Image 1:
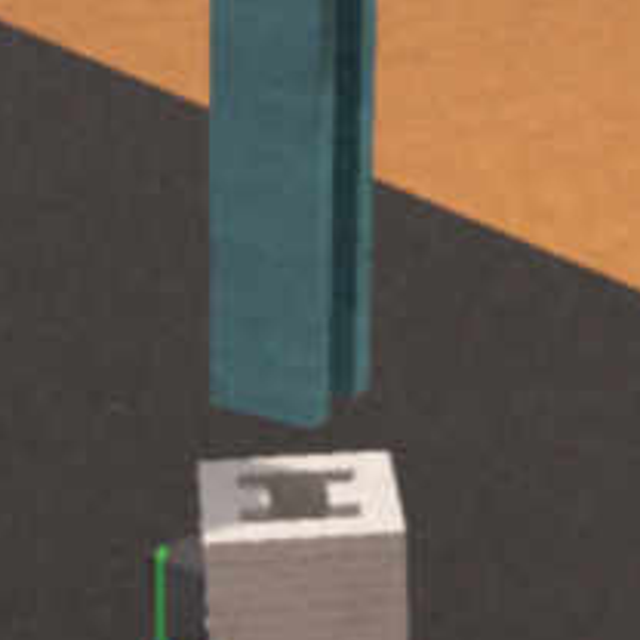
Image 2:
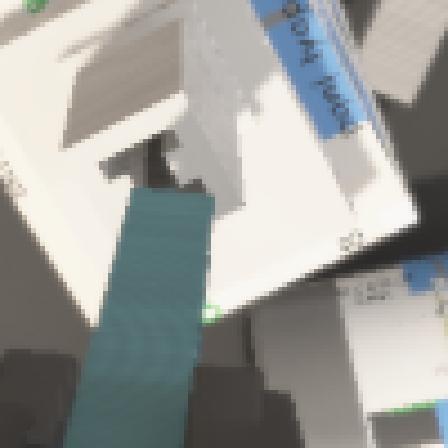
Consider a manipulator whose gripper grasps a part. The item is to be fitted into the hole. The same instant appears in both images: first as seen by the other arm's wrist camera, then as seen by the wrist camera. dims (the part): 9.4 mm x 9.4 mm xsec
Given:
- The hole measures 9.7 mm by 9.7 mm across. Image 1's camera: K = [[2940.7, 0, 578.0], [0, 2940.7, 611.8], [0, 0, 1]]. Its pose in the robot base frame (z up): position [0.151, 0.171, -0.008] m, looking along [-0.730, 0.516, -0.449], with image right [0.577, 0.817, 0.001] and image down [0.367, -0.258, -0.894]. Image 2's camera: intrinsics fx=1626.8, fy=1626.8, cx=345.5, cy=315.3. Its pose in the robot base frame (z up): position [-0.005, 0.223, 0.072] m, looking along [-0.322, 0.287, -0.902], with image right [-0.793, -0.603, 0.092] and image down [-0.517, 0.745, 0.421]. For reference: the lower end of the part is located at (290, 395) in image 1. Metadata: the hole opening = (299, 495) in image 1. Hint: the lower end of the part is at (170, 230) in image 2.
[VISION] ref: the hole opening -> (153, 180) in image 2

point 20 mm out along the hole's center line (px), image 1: (288, 262)
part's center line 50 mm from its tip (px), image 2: (130, 443)
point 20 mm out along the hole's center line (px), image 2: (150, 245)
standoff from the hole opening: 0.72 cm
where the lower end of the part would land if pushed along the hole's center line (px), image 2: (171, 207)
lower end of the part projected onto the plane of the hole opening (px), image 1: (293, 476)
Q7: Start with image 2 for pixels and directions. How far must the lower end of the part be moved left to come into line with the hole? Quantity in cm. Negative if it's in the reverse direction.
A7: 0.21
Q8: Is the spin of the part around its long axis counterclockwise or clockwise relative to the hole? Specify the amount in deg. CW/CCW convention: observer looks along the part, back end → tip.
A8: clockwise, 32°
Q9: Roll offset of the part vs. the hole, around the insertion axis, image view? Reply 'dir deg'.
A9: cw 32
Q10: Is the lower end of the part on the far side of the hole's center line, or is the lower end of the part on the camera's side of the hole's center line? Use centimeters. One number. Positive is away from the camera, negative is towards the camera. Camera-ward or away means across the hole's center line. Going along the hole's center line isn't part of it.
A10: 0.33
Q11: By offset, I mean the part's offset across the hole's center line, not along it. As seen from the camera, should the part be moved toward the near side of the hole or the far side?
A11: near
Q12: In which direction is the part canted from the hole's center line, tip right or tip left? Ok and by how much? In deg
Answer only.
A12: right, 4°
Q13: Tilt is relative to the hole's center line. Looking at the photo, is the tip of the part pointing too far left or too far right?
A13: It's pointing too far right.
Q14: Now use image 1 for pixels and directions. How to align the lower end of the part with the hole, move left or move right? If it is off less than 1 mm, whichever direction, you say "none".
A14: none
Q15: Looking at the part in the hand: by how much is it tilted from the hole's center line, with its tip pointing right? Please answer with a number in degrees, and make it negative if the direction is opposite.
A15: -3
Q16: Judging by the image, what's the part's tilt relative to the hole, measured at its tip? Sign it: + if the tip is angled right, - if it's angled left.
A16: -3°
